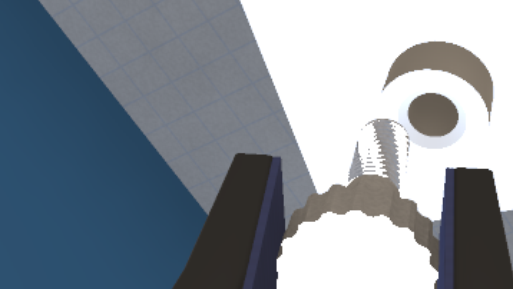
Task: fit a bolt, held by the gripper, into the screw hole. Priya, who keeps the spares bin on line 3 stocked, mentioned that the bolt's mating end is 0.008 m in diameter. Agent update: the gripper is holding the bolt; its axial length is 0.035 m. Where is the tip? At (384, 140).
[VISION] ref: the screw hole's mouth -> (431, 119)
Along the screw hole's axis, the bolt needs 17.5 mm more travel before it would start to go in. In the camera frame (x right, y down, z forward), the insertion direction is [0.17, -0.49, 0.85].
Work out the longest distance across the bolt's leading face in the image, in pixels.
51
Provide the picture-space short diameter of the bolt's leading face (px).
45
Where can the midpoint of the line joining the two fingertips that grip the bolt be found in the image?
(362, 229)
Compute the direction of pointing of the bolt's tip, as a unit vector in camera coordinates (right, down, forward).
[0.08, -0.42, 0.90]
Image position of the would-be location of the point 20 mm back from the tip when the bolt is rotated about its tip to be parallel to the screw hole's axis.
(357, 221)
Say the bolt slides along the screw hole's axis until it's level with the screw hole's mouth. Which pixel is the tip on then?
(402, 84)
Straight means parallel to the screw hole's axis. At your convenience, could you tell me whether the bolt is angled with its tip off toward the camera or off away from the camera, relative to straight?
Away
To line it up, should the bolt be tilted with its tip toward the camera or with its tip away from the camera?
Tilt it 6° with its tip toward the camera.
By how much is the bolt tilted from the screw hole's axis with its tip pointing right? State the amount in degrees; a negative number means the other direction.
-3
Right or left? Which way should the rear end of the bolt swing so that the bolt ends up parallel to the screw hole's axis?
Left
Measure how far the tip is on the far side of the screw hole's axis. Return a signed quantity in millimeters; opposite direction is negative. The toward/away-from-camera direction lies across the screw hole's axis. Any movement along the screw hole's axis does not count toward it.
-5.1
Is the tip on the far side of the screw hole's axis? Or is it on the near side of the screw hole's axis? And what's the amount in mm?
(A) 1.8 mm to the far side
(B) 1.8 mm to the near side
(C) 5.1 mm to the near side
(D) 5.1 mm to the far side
C
